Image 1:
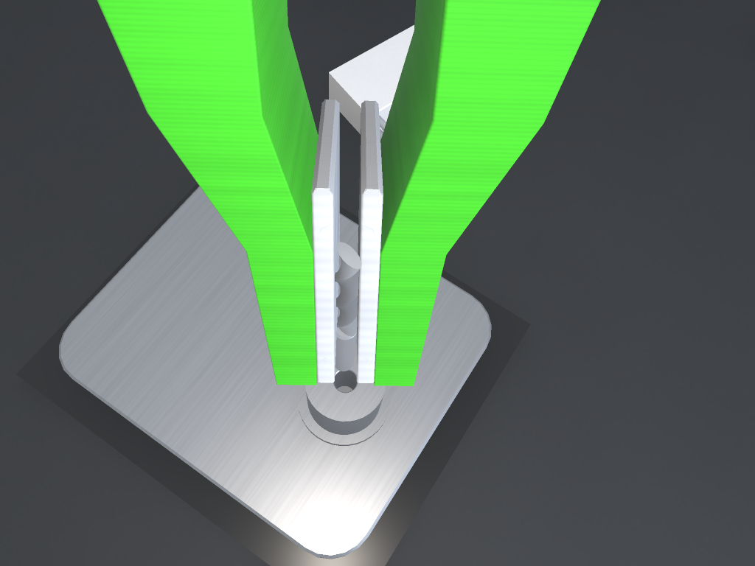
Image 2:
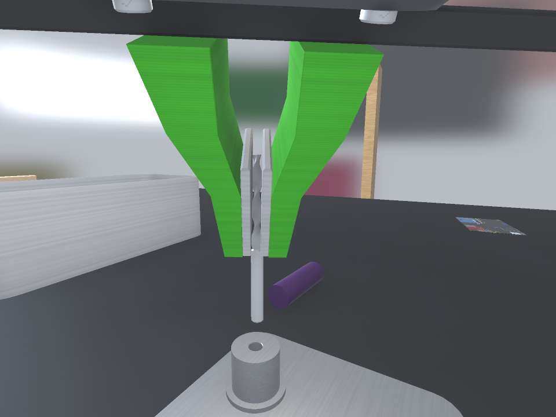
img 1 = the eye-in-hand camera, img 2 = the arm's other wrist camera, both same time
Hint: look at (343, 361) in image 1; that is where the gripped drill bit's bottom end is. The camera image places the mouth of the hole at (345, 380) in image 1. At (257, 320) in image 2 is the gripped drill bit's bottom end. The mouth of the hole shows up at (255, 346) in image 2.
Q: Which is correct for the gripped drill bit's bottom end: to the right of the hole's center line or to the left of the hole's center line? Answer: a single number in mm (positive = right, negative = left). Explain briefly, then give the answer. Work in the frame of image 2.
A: Lower end at (257, 320), hole at (255, 346)
Gap along the axis ≈ 9.5 mm
Pushed straight in, it lands at (257, 348)
Its miss has a component of 1.8 px right
Scale that way ≈ 3.17 px/mm
Offset = 1.8 / 3.17 = 0.6 mm
Final answer: 0.6
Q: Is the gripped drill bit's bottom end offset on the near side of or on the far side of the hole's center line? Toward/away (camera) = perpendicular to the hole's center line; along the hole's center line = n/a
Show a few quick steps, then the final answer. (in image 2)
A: Image 2: lower end at (257, 320), hole at (255, 346)
Image 1: lower end at (343, 361), hole at (345, 380)
Let g be the gap along the axis, d the offset away from image 2's camera, and s the offset to the right in image 2
s ≈ 0.6 mm
In image 2 it looks 7.2 mm out along the axis: 0.82 g + 0.58 d = 7.2
In image 1 it looks 3.4 mm out along the axis: 0.26 g - 0.96 d - 0.06 s = 3.4
Solving: g = 9.5 mm, d = -1.0 mm
Final answer: Near side
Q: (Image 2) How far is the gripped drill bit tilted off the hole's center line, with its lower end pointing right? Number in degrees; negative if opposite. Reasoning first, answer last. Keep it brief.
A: Lower end at (257, 320)
50 mm back along its center line: (256, 156)
If it were straight, that would be at (256, 155)
The difference has a component of 0.7 px right
At about 3.53 px/mm, that's 0.7 / 3.53 = 0.2 mm
Its top leans asin(0.2 / 50) = 0° that way
Final answer: 0
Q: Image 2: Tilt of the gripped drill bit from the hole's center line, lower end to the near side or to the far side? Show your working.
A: If it were straight, the gripped drill bit would be seen about 59° from end-on
It's seen about 63° from end-on
Its top leans 63 - 59 = 4° to the far side, so its lower end points to the near side
Final answer: Near side
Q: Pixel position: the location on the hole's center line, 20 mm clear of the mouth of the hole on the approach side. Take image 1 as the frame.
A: (347, 348)
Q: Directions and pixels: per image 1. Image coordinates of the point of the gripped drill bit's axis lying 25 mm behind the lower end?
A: (345, 322)
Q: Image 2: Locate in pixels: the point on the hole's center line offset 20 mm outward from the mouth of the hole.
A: (255, 287)
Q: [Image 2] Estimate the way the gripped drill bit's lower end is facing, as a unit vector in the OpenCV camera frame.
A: [0.00, 0.99, 0.11]
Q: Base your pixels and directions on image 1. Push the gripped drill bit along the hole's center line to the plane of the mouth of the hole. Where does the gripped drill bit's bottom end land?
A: (342, 375)
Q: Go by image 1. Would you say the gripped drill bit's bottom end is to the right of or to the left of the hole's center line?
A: Left
